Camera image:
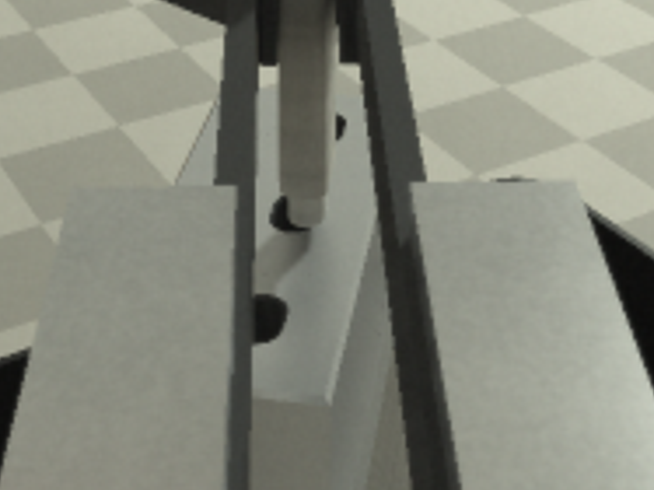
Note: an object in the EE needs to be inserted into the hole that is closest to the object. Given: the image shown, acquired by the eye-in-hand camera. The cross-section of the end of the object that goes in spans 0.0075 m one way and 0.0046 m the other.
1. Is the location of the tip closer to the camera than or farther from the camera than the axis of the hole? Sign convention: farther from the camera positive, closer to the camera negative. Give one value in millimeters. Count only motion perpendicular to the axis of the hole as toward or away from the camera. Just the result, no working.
-3.1
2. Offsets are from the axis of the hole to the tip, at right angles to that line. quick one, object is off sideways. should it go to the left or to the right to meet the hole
to the left
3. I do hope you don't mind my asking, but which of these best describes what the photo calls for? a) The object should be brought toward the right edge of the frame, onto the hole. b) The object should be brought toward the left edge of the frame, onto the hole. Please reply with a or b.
b
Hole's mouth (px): (294, 212)
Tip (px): (308, 211)
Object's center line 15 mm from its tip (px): (307, 104)
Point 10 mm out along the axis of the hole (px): (294, 142)
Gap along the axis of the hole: 2.0 mm
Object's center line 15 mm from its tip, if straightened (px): (307, 104)
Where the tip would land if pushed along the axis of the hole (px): (308, 226)
